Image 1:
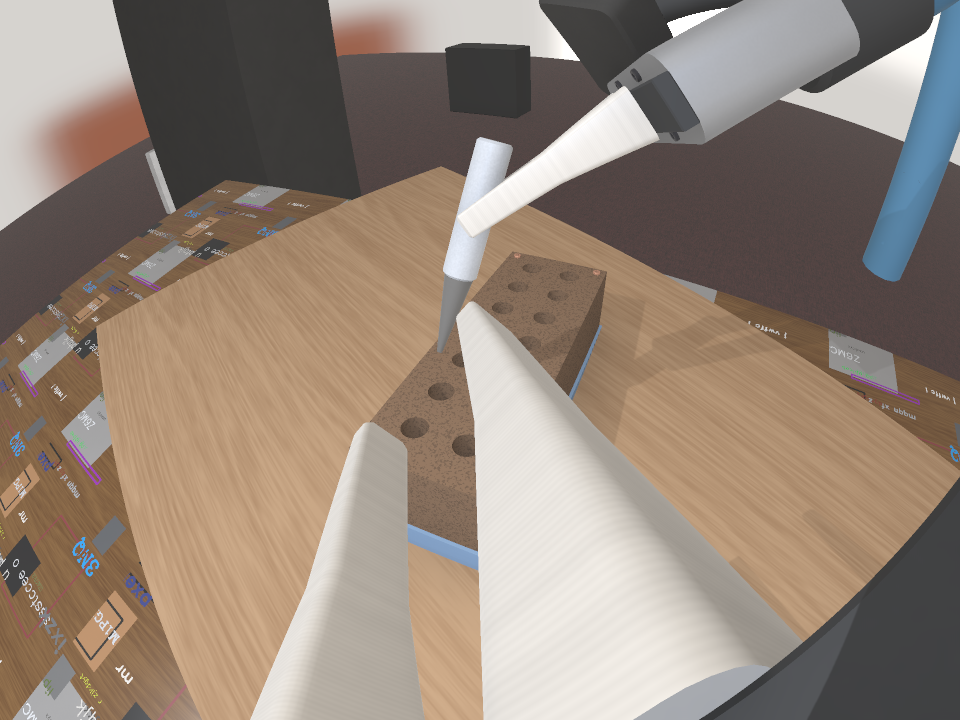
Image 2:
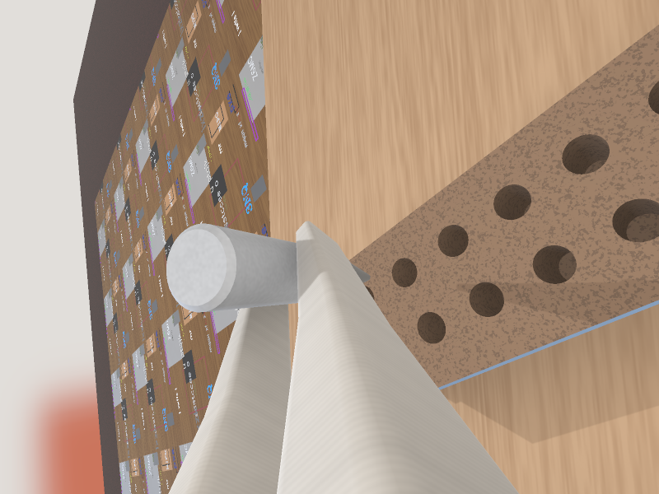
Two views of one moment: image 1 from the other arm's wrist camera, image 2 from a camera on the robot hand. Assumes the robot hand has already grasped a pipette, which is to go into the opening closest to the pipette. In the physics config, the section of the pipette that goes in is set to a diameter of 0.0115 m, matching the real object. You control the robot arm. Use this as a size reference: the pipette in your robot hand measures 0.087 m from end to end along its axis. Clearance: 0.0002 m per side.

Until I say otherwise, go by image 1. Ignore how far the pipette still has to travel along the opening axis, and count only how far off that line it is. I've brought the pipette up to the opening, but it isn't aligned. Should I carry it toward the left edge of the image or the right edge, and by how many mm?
The left edge, 1 mm

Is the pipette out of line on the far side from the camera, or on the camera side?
On the camera side, 2 mm.

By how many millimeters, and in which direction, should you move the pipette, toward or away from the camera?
2 mm away from the camera

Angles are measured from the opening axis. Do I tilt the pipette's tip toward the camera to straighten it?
No.

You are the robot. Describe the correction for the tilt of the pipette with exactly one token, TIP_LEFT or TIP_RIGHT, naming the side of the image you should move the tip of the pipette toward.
TIP_RIGHT
